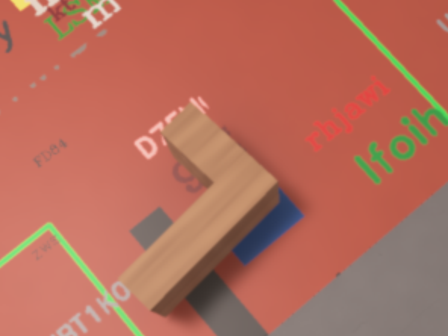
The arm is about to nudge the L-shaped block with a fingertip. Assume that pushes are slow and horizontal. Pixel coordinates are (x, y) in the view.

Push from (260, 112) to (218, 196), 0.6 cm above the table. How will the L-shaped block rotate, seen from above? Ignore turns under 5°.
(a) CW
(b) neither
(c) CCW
b

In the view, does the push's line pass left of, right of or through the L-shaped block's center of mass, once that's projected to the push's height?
Through it

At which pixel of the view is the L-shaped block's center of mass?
(205, 212)

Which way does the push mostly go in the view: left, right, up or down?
down
